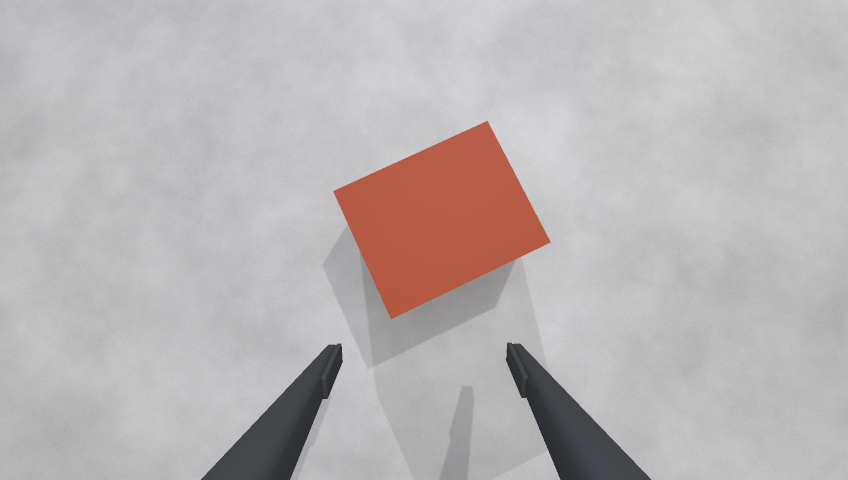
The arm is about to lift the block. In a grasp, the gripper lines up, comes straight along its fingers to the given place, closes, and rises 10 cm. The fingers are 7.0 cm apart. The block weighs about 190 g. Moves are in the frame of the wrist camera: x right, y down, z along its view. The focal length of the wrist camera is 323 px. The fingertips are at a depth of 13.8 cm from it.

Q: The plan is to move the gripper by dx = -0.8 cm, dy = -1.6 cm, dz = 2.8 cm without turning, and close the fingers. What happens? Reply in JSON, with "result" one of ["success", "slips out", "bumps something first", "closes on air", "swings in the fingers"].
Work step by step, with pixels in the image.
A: Open fingertips: (341, 302) and (477, 301)
Their height above the table: 1.5 cm
Way in: clear.
The fingers overlap it by 2.5 cm from their tips.
They meet a corner or a slope.
That's too steep for friction to hold.
Answer: {"result": "slips out"}
